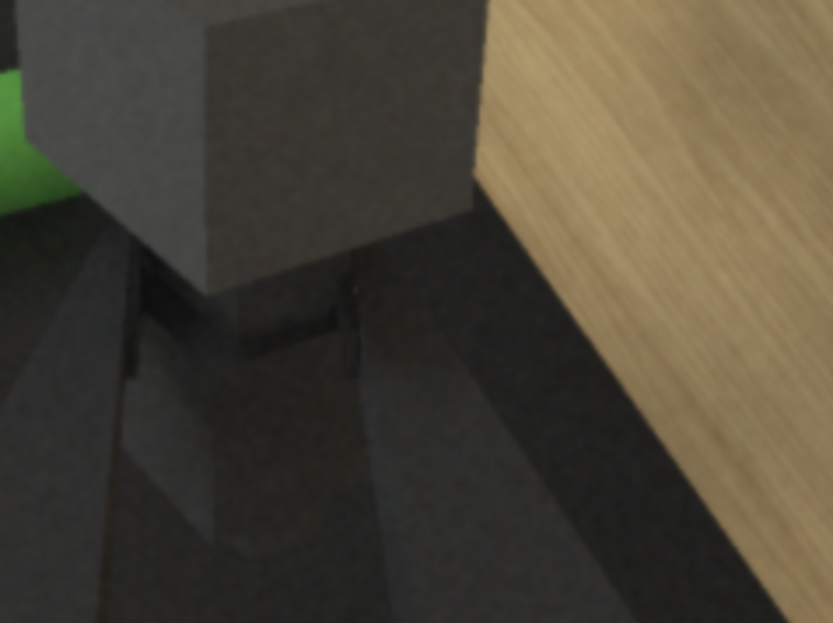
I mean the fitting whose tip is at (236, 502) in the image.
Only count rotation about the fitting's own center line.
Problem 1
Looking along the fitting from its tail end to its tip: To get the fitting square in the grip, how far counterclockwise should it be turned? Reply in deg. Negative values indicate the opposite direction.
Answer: -31
